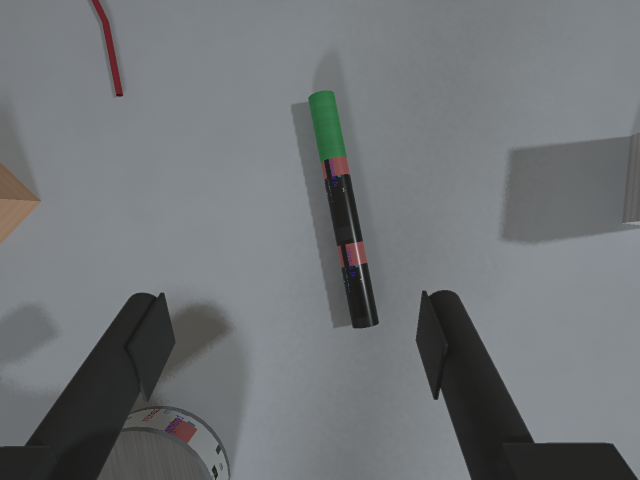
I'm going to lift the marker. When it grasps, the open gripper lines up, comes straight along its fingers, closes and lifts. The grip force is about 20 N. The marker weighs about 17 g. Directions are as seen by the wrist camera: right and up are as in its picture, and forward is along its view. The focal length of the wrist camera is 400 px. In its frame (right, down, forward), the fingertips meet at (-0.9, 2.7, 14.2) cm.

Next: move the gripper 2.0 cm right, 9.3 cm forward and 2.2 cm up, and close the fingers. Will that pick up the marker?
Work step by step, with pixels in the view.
Open fingertips: (264, 250) and (413, 248)
Their height above the table: 1.2 cm
Way in: clear.
The fingers overlap it by 1.1 cm from their tips.
Width at the pads: 1.6 cm
Once gripped, the pads press on it about 5° from head-on.
Weight: about 17 g
Center of mass: (343, 208)
The pads can hold that.
Answer: Yes
